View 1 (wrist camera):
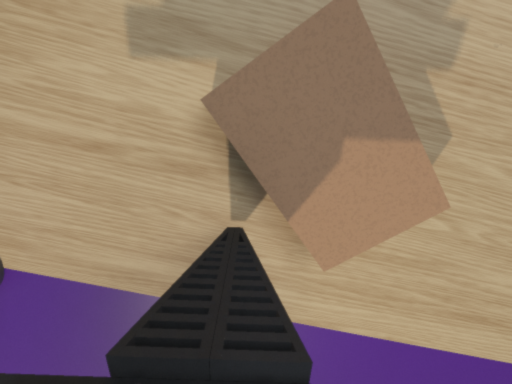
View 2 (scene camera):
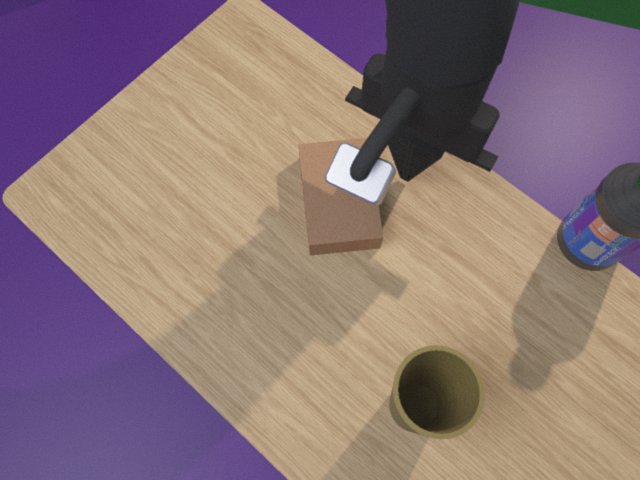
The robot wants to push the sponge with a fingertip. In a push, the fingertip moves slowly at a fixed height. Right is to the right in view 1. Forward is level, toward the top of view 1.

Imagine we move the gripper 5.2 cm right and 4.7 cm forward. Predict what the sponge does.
It slides, and turns counterclockwise by about 25° (seen from above).
